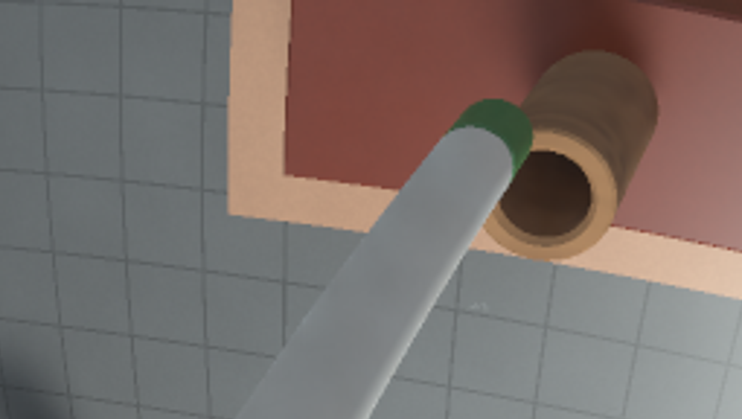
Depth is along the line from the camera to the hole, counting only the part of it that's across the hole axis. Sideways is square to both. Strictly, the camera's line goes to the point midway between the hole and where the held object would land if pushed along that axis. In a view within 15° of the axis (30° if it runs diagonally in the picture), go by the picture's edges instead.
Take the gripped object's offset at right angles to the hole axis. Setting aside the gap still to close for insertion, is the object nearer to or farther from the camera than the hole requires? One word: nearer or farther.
nearer
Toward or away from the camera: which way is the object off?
Toward the camera
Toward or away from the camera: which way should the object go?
Away from the camera
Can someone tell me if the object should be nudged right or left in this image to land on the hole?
It should be nudged right.
